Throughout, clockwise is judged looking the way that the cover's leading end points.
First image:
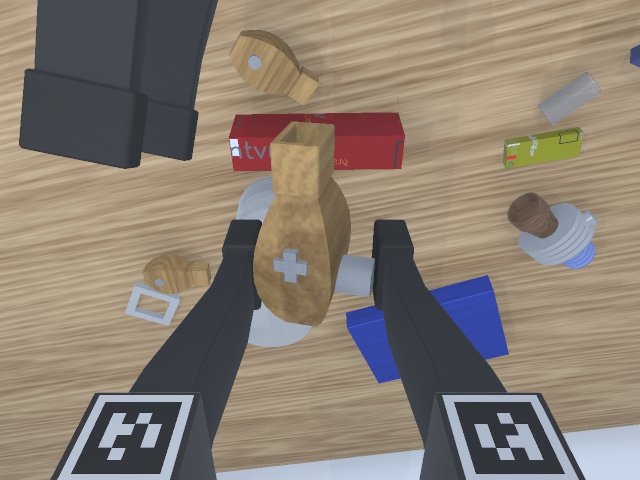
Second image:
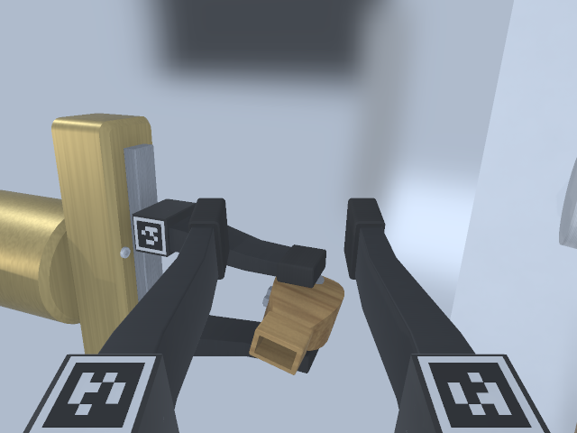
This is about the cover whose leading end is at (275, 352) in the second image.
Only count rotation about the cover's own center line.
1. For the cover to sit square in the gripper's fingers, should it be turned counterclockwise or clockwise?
clockwise
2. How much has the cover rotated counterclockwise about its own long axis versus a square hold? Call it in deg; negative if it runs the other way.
13.5
